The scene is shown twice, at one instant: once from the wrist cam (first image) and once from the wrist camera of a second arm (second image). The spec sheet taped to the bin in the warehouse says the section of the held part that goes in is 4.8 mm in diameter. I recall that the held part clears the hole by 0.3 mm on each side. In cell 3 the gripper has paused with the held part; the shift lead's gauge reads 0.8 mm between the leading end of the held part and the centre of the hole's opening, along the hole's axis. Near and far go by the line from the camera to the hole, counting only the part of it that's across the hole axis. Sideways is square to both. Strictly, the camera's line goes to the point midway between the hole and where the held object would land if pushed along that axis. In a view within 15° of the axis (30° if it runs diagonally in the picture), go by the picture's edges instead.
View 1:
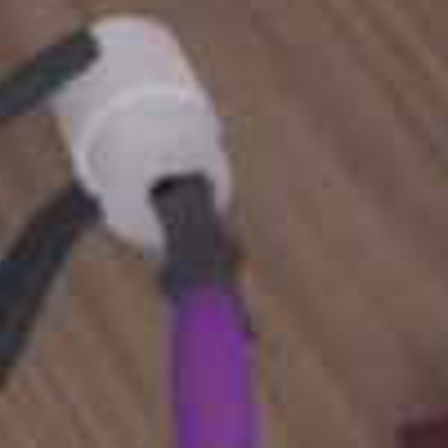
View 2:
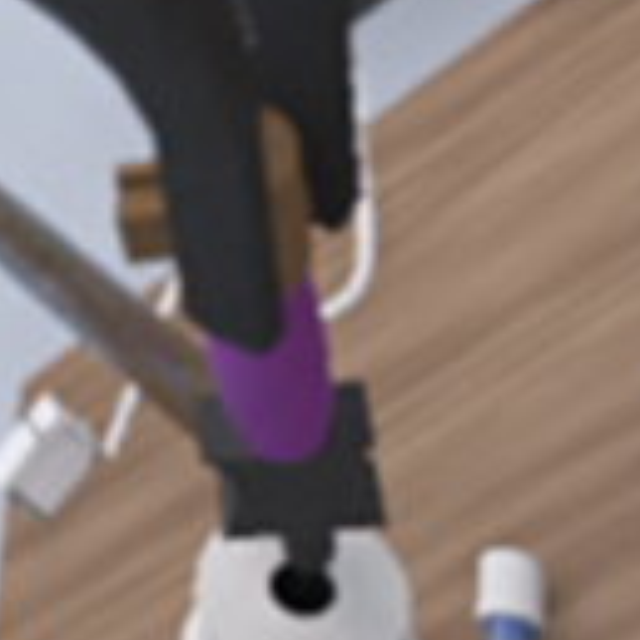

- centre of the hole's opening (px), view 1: [168, 191]
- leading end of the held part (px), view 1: [195, 184]
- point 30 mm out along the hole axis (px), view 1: [259, 397]
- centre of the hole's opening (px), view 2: [301, 587]
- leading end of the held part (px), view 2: [309, 546]
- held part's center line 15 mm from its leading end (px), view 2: [288, 448]
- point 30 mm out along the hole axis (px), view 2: [303, 293]
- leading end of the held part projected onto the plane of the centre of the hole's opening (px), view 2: [309, 552]
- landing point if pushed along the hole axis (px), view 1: [193, 180]

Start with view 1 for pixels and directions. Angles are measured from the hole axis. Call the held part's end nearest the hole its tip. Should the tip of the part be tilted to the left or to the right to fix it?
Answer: The tip should be tilted to the left.

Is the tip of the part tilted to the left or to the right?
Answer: The tip is tilted to the right.

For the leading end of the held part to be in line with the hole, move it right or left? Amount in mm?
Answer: 3.7 mm left

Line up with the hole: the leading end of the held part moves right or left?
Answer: left

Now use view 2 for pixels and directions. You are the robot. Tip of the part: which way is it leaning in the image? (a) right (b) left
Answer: a

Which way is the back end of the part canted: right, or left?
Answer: It's canted left.
